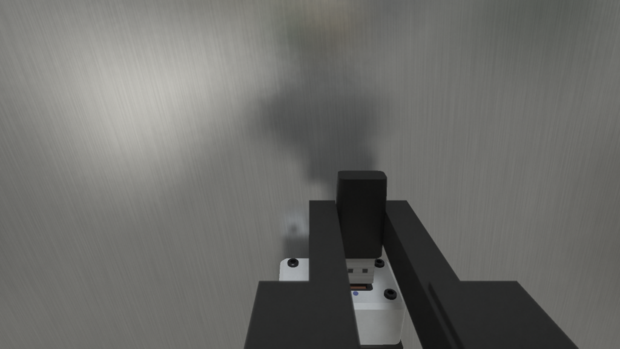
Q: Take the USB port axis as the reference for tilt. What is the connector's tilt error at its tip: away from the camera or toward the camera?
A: The tip is off by 2° toward the camera.
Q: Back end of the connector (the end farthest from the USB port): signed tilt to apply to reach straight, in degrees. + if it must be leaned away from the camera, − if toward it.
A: -2°
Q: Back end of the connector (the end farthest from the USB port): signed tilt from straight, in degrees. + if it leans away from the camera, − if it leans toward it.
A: 2°
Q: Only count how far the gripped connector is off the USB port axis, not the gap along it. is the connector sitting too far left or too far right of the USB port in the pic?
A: too far right
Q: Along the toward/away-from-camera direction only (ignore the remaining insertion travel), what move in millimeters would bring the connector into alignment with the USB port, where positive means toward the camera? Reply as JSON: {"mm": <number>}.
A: {"mm": -4.1}
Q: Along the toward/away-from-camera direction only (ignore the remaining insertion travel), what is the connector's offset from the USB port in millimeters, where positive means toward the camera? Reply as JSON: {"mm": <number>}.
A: {"mm": 4.1}
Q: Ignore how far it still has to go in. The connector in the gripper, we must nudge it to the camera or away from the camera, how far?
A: Away from the camera, 4.1 mm.
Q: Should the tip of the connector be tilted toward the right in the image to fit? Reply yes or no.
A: no
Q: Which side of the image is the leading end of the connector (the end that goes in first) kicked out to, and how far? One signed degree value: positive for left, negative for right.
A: -2°
